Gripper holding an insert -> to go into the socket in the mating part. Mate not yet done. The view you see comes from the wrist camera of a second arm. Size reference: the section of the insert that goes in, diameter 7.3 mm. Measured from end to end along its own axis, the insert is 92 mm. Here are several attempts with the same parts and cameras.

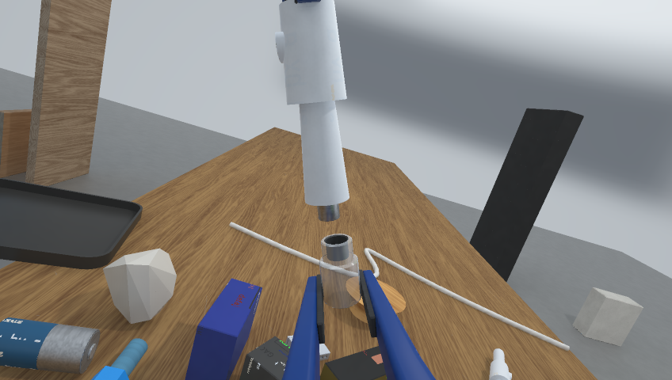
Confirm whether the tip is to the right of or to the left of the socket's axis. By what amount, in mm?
1.6 mm left
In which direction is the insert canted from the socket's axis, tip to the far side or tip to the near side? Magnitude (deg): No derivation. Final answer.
0.1 degrees to the far side
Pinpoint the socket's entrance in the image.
(336, 239)

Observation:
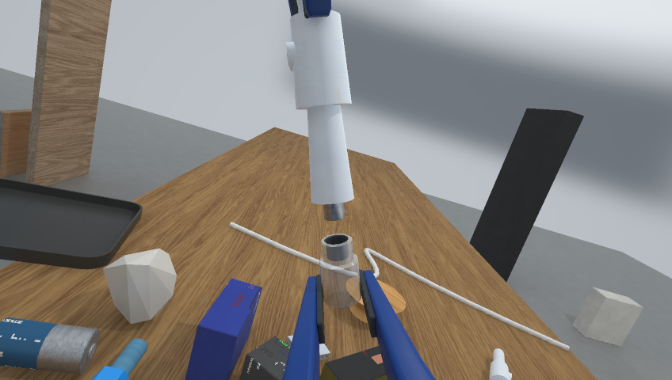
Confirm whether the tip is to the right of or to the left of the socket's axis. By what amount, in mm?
0.2 mm right
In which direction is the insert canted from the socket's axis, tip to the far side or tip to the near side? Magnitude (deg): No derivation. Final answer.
5.2 degrees to the near side
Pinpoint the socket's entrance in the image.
(336, 239)
